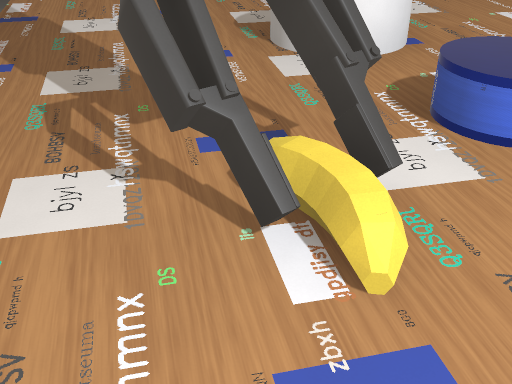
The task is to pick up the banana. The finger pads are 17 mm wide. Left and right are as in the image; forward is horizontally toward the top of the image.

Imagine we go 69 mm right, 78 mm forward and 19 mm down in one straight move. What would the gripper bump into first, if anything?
The banana
